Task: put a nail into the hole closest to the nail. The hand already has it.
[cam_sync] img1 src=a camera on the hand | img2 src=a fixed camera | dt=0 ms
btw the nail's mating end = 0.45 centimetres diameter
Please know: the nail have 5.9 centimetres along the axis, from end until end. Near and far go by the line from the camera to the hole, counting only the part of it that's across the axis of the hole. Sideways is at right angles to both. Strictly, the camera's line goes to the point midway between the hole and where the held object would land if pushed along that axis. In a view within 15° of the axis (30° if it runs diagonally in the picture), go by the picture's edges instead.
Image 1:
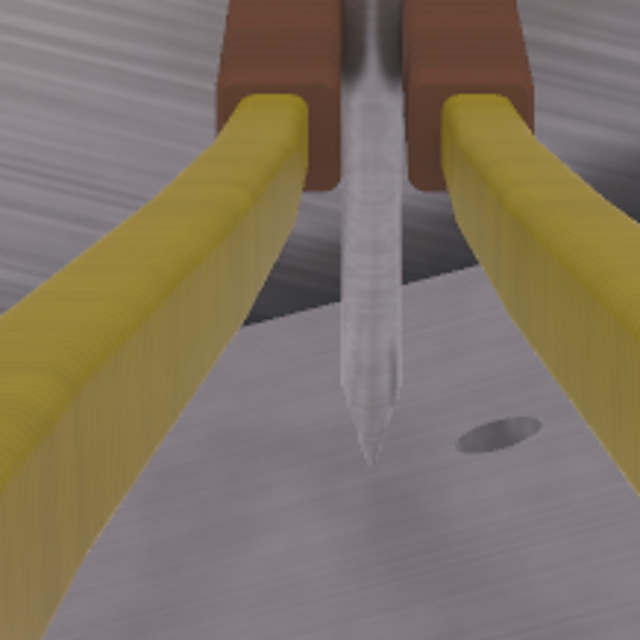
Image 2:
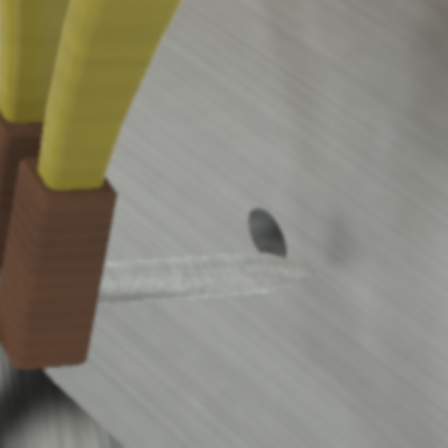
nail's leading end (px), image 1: (371, 463)
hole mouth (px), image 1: (497, 435)
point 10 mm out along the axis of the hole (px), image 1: (465, 315)
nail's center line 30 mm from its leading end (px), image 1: (372, 111)
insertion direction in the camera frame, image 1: [0.26, 0.97, 0.01]
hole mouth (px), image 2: (267, 236)
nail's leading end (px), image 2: (316, 269)
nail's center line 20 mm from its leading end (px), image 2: (156, 279)
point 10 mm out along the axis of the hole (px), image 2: (200, 268)
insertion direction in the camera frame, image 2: [0.81, -0.32, 0.48]
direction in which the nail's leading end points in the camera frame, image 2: [0.93, -0.01, 0.38]
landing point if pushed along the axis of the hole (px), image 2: (323, 265)
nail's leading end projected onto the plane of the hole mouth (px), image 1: (374, 474)
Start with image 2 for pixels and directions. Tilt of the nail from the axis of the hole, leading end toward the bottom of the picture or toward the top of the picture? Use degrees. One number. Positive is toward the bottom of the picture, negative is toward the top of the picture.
19.9
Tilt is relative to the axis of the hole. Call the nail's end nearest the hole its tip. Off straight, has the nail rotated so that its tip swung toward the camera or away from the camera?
Toward the camera
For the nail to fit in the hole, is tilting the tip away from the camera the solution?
Yes
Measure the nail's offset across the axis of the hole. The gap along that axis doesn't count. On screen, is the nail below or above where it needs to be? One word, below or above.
below
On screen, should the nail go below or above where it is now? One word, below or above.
above
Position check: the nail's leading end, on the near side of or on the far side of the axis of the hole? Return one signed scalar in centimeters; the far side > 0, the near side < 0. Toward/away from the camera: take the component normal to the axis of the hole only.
-0.85
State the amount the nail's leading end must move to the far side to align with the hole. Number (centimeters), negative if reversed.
0.85
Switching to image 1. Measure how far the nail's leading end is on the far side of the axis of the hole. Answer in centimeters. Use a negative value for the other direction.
-0.10
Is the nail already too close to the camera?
Yes
